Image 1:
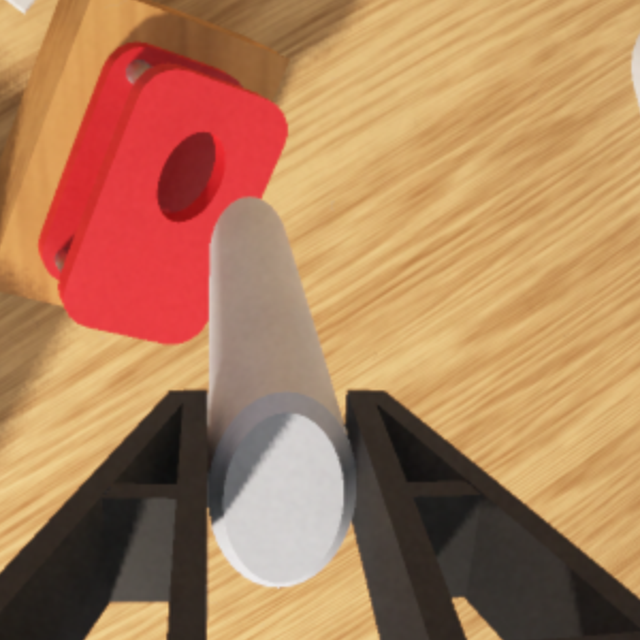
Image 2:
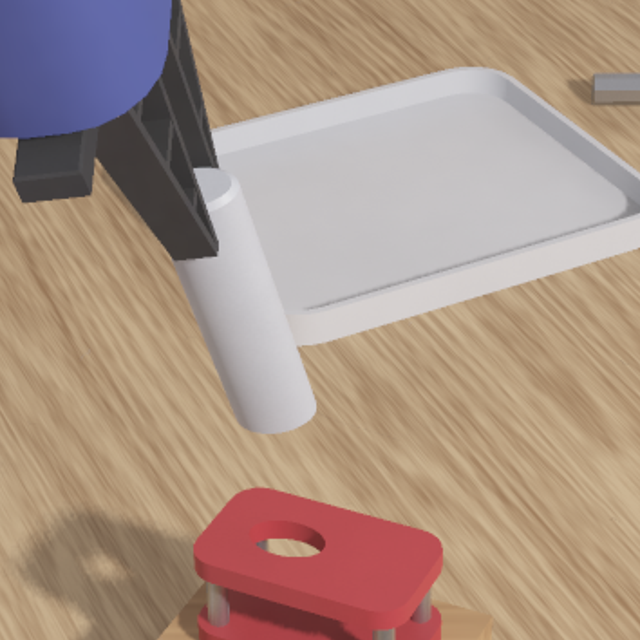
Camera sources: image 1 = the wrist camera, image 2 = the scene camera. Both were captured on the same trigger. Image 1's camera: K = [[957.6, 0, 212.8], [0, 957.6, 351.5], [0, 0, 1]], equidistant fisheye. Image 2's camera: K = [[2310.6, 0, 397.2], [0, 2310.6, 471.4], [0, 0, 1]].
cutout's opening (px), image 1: (191, 177)
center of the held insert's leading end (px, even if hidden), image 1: (249, 252)
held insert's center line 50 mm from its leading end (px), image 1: (266, 378)
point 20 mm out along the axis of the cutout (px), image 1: (230, 216)
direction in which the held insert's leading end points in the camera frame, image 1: [0.00, -0.36, 0.93]
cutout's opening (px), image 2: (287, 538)
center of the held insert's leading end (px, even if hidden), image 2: (277, 413)
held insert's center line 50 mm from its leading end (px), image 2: (223, 270)
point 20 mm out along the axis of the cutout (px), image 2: (284, 467)
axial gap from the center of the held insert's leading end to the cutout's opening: 36.7 mm
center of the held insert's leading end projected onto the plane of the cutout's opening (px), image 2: (282, 547)
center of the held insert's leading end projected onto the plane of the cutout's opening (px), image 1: (174, 175)

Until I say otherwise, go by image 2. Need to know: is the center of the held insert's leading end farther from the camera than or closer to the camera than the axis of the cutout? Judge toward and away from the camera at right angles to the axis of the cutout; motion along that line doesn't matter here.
closer

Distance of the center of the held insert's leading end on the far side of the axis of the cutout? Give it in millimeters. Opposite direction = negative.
-3.3

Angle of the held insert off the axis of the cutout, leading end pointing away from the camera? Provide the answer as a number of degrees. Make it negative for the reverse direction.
19

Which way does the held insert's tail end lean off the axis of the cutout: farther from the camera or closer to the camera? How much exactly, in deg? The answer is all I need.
closer, 19°

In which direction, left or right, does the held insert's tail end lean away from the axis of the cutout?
left

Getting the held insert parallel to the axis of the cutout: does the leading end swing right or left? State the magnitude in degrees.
left, 11°

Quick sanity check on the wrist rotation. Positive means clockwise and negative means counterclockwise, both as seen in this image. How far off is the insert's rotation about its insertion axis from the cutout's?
-22°

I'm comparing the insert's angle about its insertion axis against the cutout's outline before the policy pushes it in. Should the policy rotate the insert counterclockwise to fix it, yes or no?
No.

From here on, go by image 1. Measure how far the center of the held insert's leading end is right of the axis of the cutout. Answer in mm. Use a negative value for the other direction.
-3.3

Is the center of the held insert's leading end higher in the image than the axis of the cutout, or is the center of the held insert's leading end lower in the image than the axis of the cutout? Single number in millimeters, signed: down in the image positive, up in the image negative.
-1.0

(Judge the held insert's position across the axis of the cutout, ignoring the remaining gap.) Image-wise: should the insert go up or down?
Down
